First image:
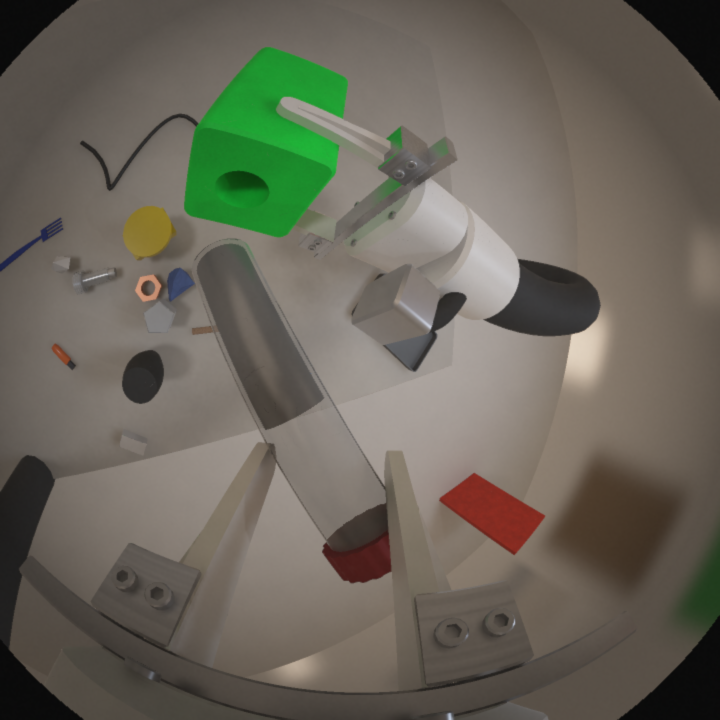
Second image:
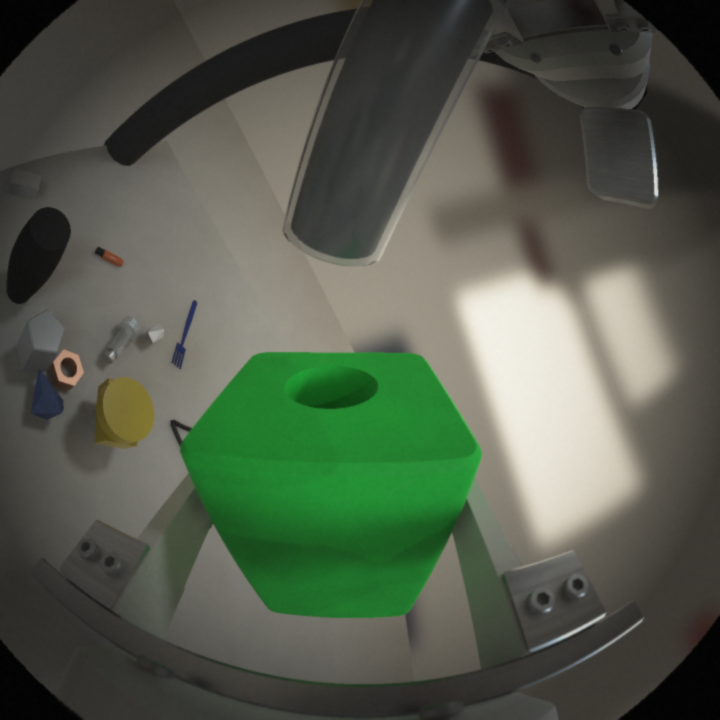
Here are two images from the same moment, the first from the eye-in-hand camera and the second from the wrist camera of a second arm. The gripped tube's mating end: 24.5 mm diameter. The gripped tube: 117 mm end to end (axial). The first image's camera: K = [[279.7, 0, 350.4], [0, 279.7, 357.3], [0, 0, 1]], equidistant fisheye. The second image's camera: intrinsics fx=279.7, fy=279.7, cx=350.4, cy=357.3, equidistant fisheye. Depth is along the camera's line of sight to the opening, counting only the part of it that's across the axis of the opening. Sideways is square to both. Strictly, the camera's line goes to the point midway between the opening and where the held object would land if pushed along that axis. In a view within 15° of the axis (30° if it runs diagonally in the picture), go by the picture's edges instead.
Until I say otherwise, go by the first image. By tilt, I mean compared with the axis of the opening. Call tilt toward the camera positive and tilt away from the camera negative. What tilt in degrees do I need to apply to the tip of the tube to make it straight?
+20°
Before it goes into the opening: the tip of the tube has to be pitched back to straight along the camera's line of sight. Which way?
Toward the lens
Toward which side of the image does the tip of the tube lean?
Left
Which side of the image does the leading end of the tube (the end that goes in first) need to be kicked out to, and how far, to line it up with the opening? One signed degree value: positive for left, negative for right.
-27°
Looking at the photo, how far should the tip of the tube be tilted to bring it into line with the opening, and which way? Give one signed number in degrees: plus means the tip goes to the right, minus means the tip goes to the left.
27°
